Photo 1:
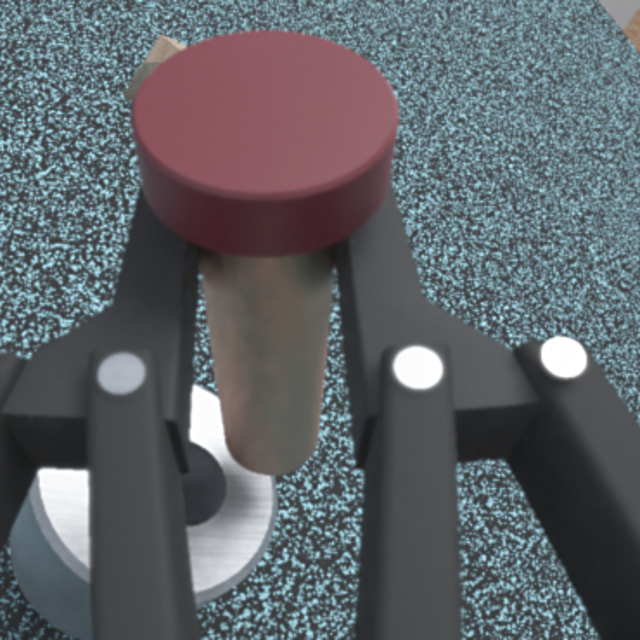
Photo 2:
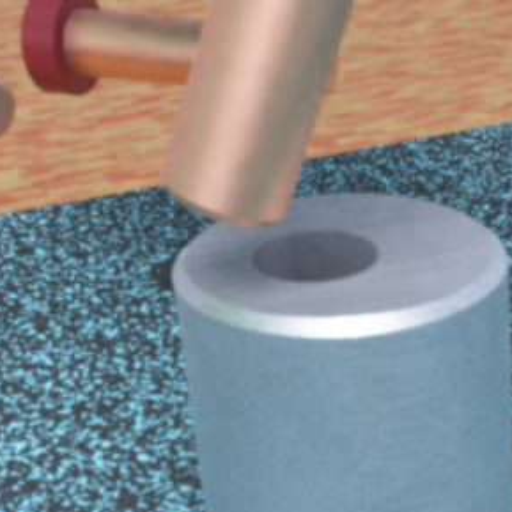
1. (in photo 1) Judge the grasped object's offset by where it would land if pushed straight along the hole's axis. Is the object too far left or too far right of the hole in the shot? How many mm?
Right, 14.1 mm
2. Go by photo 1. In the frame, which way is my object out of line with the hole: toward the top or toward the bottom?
top
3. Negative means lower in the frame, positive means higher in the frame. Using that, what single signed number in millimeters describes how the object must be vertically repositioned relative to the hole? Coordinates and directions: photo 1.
-7.2 mm
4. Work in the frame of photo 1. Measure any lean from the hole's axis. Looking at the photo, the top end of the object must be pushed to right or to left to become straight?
right
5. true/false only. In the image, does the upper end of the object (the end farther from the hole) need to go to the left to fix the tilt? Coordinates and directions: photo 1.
false
